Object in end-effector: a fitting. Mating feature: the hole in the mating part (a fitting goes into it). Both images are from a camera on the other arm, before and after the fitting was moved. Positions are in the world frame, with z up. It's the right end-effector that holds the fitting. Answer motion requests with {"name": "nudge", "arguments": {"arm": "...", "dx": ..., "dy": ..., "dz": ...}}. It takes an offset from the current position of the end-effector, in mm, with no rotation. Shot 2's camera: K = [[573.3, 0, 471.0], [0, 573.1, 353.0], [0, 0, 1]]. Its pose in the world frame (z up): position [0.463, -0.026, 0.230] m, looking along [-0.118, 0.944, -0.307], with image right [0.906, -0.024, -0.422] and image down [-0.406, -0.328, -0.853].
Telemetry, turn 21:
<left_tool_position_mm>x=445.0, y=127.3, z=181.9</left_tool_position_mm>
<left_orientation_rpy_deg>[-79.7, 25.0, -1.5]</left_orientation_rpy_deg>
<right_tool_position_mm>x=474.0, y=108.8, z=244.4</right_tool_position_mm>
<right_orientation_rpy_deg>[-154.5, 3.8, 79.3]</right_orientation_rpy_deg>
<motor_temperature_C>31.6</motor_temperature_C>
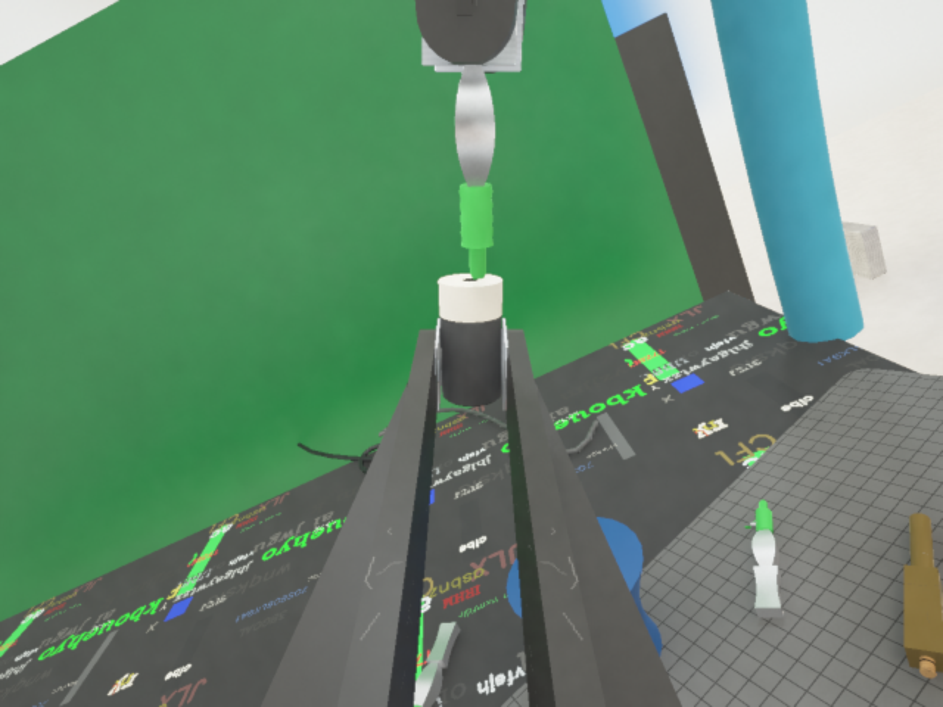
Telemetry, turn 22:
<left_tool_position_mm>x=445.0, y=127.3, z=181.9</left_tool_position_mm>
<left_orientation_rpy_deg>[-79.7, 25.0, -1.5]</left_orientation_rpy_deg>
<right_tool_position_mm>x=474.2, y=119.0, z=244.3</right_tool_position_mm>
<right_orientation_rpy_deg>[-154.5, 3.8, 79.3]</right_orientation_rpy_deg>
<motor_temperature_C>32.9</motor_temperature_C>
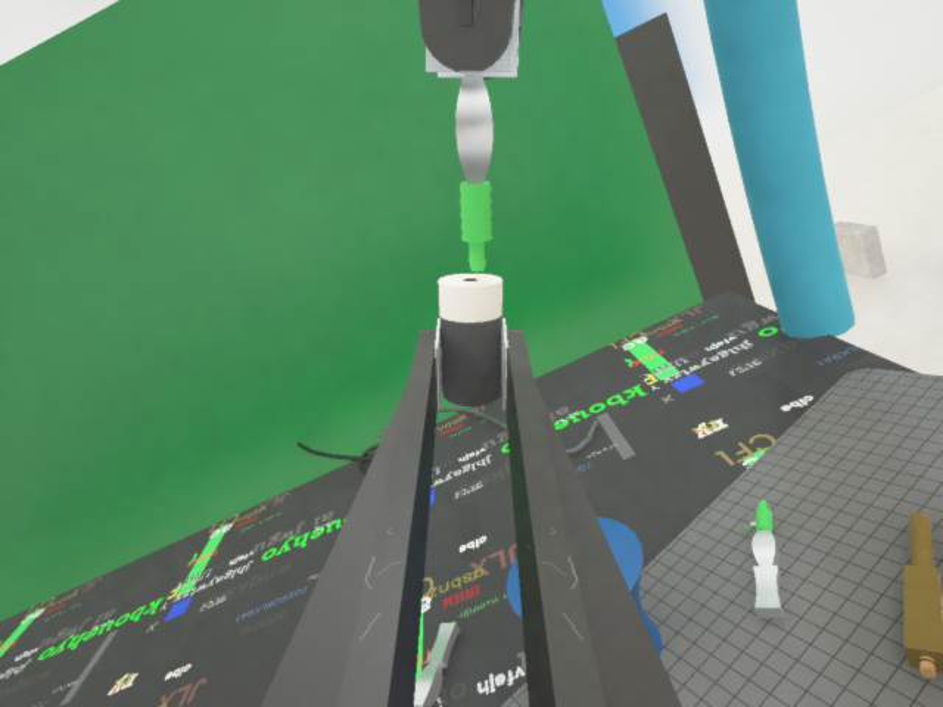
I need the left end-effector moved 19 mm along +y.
{"name": "nudge", "arguments": {"arm": "left", "dx": 0.0, "dy": 19.0, "dz": 0.0}}
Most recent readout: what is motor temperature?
32.9 C
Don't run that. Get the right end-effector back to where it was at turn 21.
{"name": "nudge", "arguments": {"arm": "right", "dx": -0.2, "dy": -10.2, "dz": 0.1}}
